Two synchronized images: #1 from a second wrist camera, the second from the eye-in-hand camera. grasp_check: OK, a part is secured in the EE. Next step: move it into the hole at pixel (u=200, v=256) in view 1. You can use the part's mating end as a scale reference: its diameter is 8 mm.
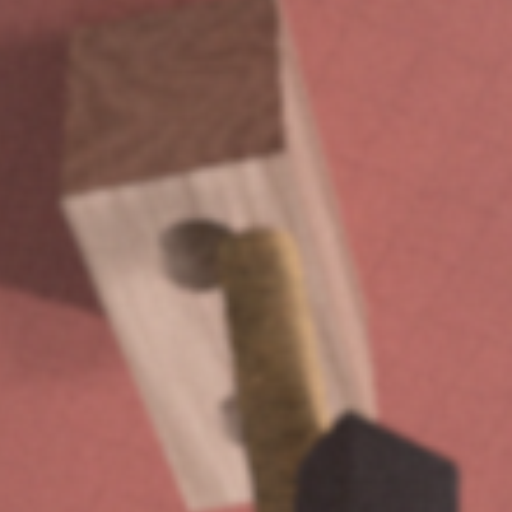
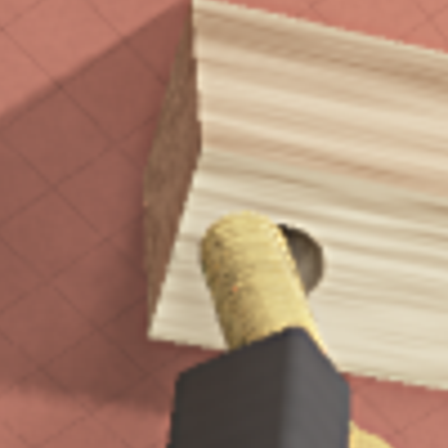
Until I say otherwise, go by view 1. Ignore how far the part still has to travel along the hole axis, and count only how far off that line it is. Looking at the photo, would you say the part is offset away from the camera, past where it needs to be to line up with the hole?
No
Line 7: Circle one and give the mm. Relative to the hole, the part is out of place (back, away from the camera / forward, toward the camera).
Forward, toward the camera, 7 mm
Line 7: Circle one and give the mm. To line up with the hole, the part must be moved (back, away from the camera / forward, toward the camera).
Back, away from the camera, 7 mm
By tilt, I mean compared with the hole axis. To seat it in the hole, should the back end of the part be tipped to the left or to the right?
left
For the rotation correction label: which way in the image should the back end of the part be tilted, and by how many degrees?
Left, 5°
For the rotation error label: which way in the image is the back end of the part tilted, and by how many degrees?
Right, 5°
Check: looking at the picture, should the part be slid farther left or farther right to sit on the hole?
Farther left
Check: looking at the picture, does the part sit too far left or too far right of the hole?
Too far right
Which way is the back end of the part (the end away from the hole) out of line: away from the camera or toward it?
Away from the camera
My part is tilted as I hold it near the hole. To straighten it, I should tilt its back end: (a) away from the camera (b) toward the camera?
b
